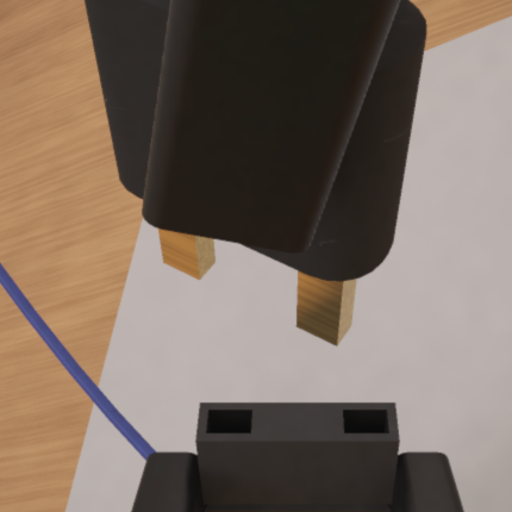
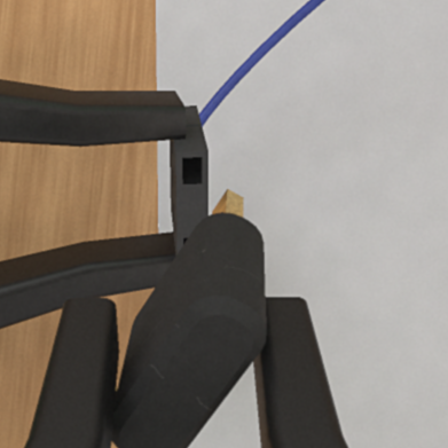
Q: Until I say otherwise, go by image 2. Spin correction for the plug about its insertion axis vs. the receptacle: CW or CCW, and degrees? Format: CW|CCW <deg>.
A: CCW 30
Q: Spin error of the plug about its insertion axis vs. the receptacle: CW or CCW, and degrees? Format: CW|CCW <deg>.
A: CW 30
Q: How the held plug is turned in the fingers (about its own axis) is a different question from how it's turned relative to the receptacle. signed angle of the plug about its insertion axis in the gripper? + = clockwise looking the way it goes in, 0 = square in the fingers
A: +30°
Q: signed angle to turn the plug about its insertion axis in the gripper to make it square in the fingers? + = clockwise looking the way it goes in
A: -30°
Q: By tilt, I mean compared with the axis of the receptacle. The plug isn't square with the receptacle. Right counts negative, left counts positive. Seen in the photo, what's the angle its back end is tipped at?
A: 8°
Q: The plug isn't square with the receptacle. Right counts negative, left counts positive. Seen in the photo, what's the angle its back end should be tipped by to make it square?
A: -8°
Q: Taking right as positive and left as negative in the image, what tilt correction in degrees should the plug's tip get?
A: -8°
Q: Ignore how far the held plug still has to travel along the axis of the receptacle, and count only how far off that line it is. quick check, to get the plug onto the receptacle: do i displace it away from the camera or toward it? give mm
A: away from the camera, 5.9 mm
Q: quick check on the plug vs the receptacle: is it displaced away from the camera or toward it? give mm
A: toward the camera, 5.9 mm
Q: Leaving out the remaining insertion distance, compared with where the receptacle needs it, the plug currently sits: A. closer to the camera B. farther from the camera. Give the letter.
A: A
